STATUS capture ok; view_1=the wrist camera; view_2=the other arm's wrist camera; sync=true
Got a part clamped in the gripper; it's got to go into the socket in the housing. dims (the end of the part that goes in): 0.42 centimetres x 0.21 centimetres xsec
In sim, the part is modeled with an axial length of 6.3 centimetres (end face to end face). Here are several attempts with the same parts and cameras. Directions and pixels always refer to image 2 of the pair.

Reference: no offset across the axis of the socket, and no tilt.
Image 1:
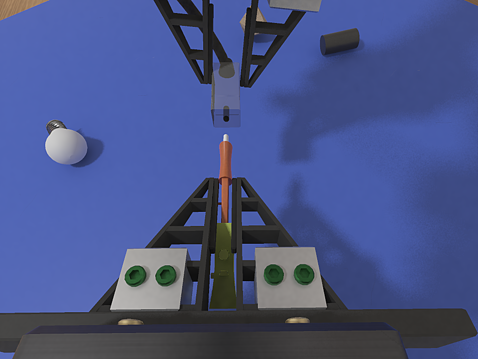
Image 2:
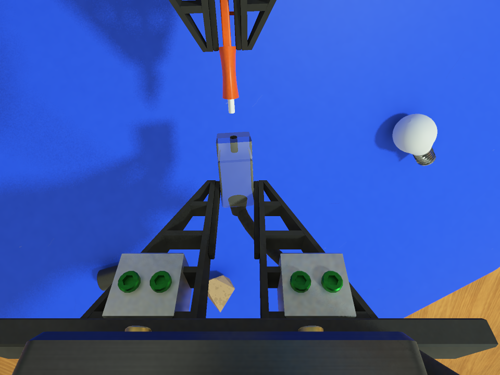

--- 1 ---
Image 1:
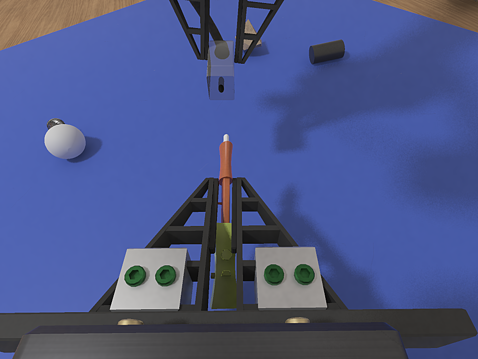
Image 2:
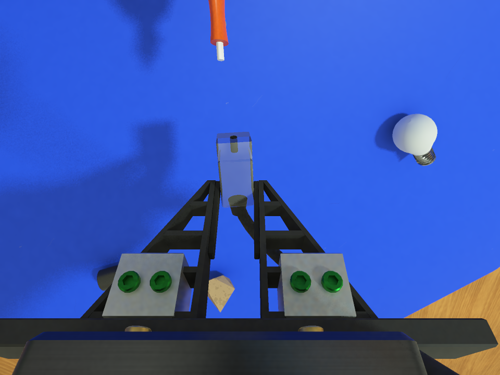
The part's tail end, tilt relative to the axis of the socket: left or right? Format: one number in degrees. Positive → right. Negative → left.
0
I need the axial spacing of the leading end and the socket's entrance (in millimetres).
24.3 mm

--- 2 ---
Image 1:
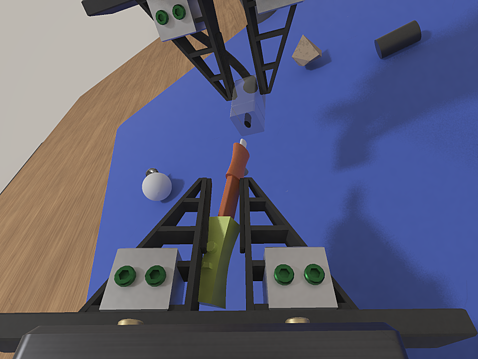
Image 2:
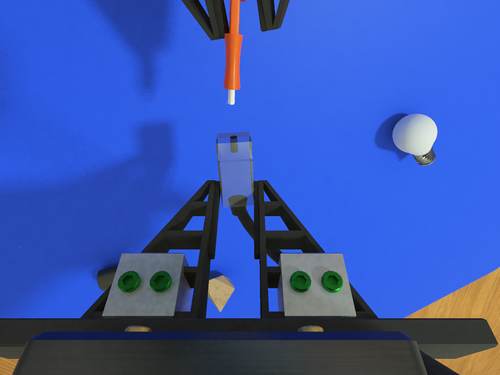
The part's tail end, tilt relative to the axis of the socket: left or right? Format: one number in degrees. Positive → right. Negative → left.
6
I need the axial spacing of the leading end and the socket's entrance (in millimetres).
11.6 mm

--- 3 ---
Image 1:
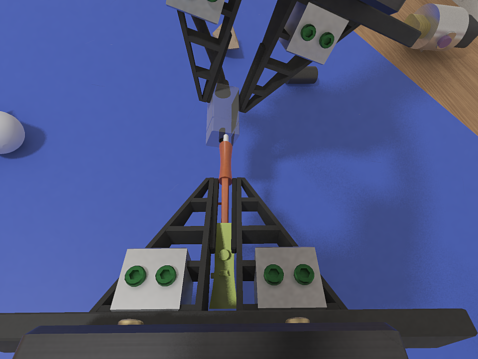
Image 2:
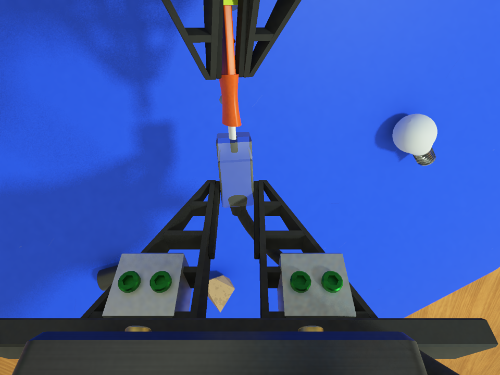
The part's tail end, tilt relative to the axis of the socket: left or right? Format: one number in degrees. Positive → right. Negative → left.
0
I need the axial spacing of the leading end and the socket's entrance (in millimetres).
1.0 mm
